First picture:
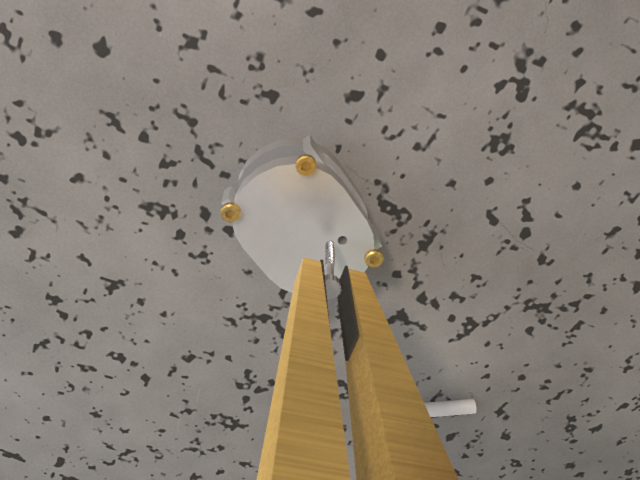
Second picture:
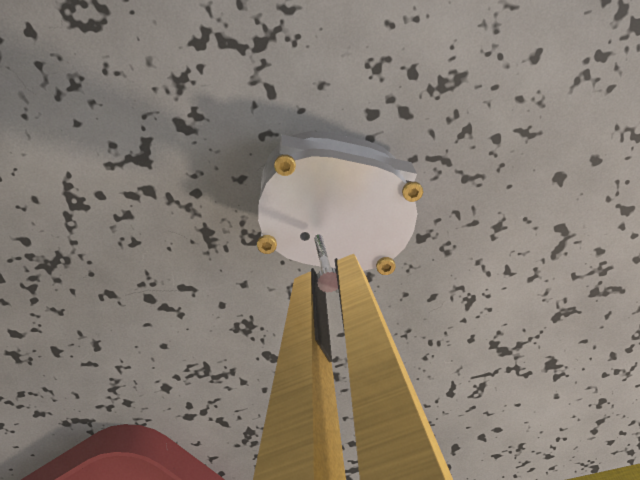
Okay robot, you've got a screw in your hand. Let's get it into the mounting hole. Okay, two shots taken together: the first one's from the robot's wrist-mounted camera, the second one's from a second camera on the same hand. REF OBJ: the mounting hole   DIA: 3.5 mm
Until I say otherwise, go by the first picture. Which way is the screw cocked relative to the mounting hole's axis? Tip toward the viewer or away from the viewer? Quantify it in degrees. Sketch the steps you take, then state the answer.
If it were straight, the screw would be seen about 31° from end-on
It's seen about 29° from end-on
Its tail end leans 31 - 29 = 2° toward the viewer, so its tip points away from the viewer
Answer: 2° away
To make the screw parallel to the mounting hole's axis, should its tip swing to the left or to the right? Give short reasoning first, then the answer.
Tip at (330, 243)
20 mm back along its center line: (329, 276)
If it were straight, that would be at (334, 277)
The difference has a component of 4.6 px to the left
At about 3.28 px/mm, that's 4.6 / 3.28 = 1.4 mm
Its tail end leans asin(1.4 / 20) = 4° that way, so its tip points to the right
Answer: left
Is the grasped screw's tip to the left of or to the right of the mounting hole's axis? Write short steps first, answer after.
Tip at (330, 243), mounting hole at (342, 240)
Gap along the axis ≈ 4.6 mm
Pushed straight in, it lands at (329, 236)
Its miss has a component of 12.6 px to the left
Scale that way ≈ 2.9 px/mm
Offset = 12.6 / 2.9 = 4.3 mm
Answer: left
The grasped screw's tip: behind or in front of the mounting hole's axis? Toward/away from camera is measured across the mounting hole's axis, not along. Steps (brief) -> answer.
The first picture: tip at (330, 243), mounting hole at (342, 240)
The second picture: tip at (318, 237), mounting hole at (305, 236)
Let g be the gap along the axis, d the offset away from the first picture's camera, and s the offset to the right in the first picture
s ≈ -4.3 mm
In the first picture it looks 0.5 mm out along the axis: 0.52 g + 0.86 d + 0.02 s = 0.5
In the second picture it looks 0.7 mm out along the axis: 0.5 g - 0.56 d + 0.66 s = 0.7
Solving: g = 4.7 mm, d = -2.1 mm
Answer: in front
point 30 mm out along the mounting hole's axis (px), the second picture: (307, 287)
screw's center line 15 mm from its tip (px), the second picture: (324, 260)
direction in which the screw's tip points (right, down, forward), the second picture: [-0.12, -0.47, 0.87]
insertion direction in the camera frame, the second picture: [-0.05, -0.50, 0.87]
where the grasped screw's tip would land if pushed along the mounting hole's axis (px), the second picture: (317, 231)
